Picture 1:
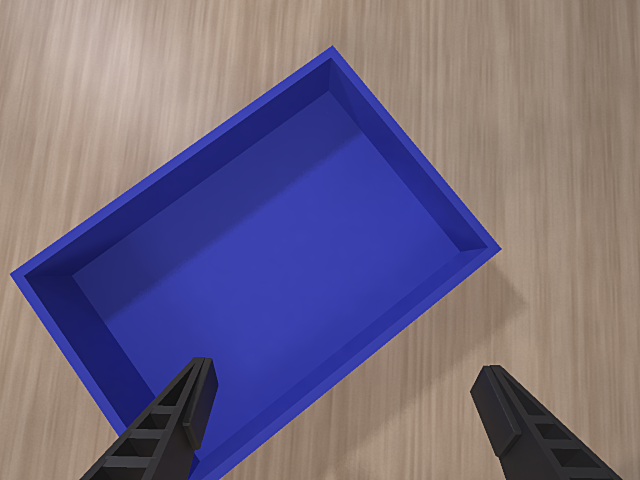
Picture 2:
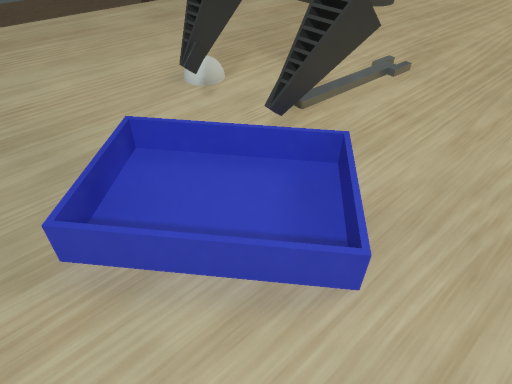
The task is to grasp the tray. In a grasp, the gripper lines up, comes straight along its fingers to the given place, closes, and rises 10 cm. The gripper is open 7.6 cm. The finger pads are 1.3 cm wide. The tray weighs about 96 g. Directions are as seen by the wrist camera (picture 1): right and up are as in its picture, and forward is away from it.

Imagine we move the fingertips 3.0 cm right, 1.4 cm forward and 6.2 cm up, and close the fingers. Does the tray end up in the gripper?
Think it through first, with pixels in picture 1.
Open fingertips: [319, 168] and [545, 175]
Their height above the table: 5.2 cm
Way in: clear.
Between the pads: nothing. They close 2.6 cm short of it.
Answer: No

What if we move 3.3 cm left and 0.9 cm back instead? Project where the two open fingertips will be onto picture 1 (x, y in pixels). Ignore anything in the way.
[79, 384] and [366, 392]

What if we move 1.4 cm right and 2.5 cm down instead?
[263, 458] and [522, 464]

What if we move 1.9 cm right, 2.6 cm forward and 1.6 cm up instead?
[289, 299] and [491, 304]

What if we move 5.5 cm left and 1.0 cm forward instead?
[56, 358] and [291, 364]

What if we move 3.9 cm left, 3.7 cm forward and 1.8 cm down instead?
[151, 376] and [337, 381]

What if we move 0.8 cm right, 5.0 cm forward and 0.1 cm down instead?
[269, 326] and [437, 331]
